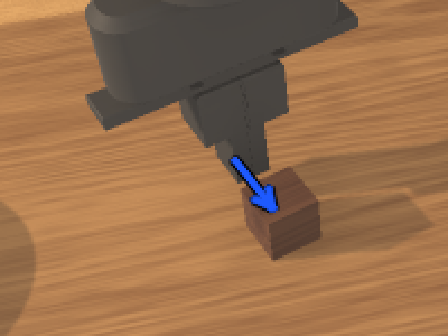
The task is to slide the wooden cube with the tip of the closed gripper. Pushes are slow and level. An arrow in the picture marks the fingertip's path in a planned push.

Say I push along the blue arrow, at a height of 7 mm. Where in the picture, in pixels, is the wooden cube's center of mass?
(281, 213)

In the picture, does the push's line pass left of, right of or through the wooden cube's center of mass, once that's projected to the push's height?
Through it

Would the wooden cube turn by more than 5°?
No.
